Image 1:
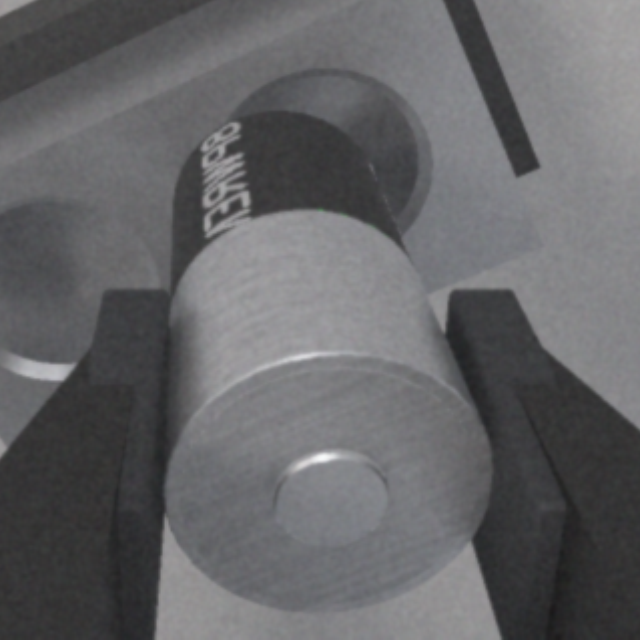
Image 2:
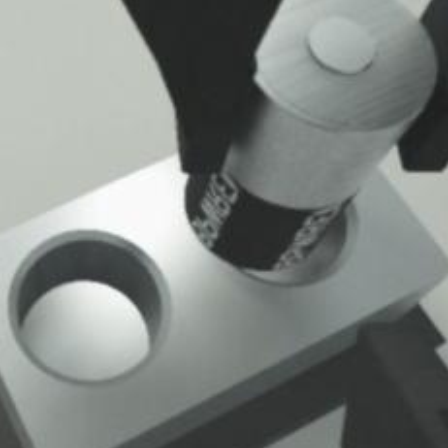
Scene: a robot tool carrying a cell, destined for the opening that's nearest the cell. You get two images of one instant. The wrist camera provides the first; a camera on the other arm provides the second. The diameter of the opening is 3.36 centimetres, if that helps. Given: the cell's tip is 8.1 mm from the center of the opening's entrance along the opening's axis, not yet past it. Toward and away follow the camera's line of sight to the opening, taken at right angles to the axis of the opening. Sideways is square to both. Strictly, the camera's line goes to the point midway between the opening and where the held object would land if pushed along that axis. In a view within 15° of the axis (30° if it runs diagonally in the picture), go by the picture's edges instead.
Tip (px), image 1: (275, 205)
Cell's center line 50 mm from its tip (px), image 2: (319, 84)
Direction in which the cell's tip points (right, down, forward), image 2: [-0.02, 0.49, 0.87]
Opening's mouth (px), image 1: (321, 174)
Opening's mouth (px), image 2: (279, 213)
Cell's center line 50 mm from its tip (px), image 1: (315, 417)
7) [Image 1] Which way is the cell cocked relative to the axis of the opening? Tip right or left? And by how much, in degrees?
Left, 1°
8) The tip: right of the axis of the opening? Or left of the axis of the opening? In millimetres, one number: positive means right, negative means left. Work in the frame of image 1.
-8.4
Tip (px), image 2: (253, 205)
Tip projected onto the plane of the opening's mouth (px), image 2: (246, 219)
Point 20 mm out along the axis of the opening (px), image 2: (301, 175)
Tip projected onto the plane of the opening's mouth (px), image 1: (272, 182)
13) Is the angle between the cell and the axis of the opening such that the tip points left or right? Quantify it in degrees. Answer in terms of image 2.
Left, 1°
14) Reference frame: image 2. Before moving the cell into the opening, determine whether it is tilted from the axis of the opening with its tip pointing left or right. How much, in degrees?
Left, 1°
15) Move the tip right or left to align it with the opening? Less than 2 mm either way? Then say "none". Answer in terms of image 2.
Right
